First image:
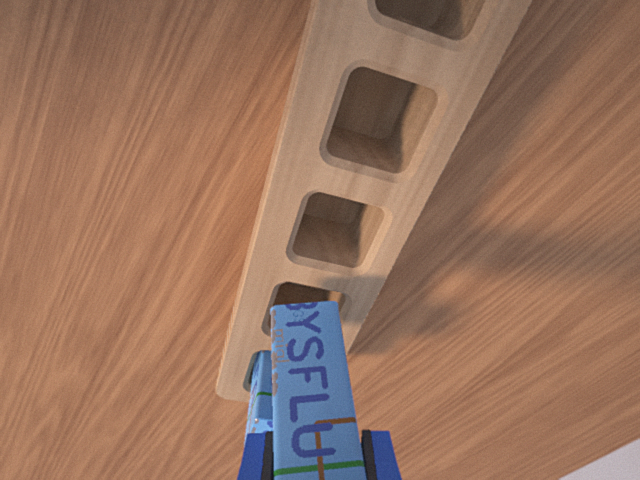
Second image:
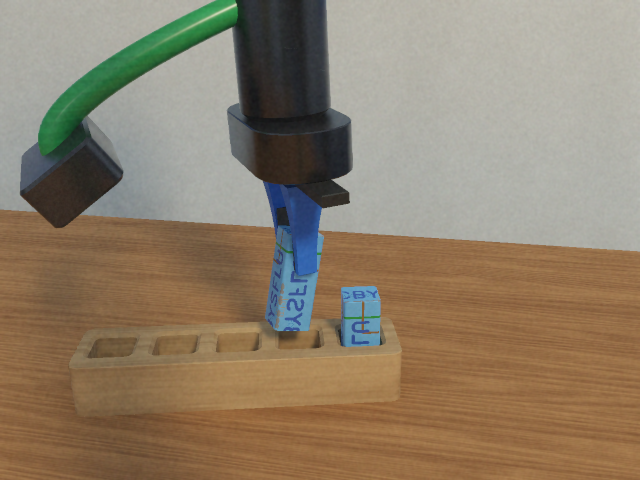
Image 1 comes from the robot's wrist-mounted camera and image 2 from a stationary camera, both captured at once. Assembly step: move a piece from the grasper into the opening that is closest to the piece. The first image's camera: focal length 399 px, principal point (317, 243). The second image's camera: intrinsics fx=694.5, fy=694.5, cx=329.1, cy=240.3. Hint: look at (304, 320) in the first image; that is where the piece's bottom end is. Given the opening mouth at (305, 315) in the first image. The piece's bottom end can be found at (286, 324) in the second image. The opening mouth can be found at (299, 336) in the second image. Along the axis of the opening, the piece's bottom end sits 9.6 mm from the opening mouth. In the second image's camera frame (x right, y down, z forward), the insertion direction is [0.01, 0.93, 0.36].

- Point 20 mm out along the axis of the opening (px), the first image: (306, 362)
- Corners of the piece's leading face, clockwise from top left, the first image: (270, 305), (338, 299), (335, 334), (275, 340)
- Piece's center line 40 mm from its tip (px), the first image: (317, 456)
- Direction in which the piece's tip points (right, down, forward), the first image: [-0.10, -0.72, 0.68]
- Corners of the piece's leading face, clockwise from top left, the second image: (264, 317), (297, 317), (310, 331), (275, 331)
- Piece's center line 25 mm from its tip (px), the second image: (293, 282)
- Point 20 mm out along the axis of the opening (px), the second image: (298, 305)
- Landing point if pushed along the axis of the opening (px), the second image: (287, 339)
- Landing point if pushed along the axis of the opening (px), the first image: (304, 300)
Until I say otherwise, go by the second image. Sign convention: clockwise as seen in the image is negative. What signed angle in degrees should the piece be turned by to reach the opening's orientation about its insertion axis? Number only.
-18
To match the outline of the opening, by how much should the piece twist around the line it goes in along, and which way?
Clockwise, 18°.
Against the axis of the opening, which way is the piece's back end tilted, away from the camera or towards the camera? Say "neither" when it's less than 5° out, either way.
Away
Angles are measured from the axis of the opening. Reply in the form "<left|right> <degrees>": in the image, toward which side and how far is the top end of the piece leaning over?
right 10
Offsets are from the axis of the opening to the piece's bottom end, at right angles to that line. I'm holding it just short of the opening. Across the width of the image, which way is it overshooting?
To the left.
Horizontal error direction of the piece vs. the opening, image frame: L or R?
L
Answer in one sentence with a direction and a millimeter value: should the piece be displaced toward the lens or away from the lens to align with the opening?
It should be displaced 2 mm away from the lens.
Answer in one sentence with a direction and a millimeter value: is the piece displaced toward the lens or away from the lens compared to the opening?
It is displaced 2 mm toward the lens.
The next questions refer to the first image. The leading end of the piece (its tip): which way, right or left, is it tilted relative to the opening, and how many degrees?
Left, 4°
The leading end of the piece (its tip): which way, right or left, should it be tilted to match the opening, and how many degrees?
Right, 4°
